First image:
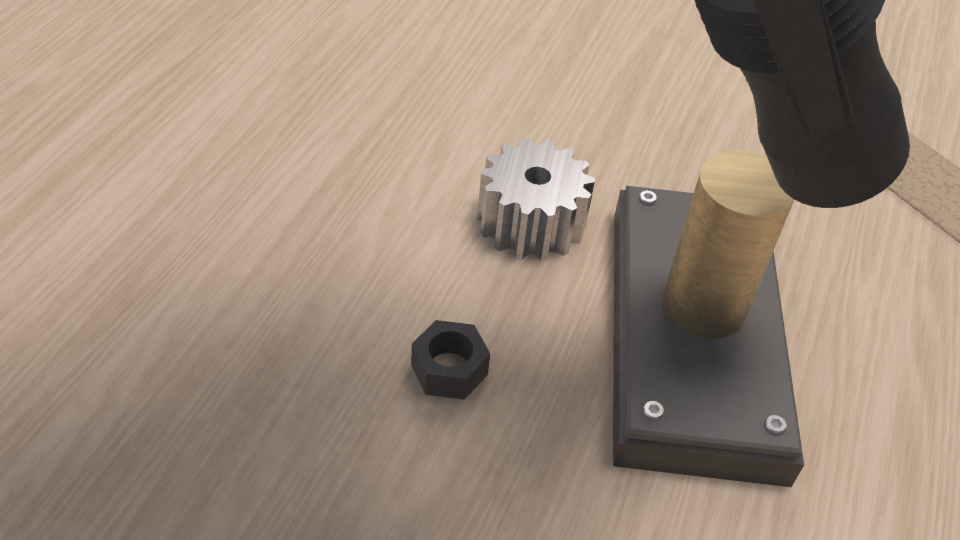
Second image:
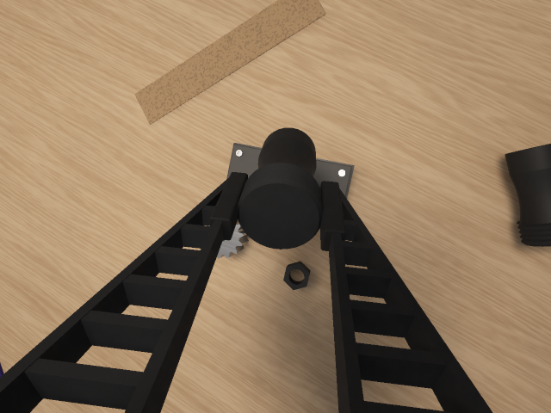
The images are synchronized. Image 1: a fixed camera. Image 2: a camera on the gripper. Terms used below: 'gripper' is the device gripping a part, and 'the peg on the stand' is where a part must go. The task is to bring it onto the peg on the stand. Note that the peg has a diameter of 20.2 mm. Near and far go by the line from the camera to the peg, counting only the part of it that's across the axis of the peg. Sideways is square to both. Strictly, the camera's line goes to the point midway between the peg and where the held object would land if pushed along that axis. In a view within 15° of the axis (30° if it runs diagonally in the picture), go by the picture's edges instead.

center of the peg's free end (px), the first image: (747, 181)
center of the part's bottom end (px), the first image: (839, 155)
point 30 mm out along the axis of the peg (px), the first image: (789, 64)
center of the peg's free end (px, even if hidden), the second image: (275, 180)
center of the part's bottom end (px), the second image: (288, 153)
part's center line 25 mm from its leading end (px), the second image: (284, 178)
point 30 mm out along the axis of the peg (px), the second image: (263, 177)
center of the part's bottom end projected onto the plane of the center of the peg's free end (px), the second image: (292, 157)
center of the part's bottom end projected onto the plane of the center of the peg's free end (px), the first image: (815, 209)

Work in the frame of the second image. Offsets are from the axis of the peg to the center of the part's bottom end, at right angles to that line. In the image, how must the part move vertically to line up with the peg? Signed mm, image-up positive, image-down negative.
-11.9 mm

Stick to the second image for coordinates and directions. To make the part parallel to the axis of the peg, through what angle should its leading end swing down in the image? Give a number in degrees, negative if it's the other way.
30.9

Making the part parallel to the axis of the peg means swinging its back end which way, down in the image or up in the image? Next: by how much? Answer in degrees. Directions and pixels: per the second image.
30.9° up

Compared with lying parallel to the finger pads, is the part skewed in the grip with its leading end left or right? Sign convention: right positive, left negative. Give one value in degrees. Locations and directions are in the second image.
0.0
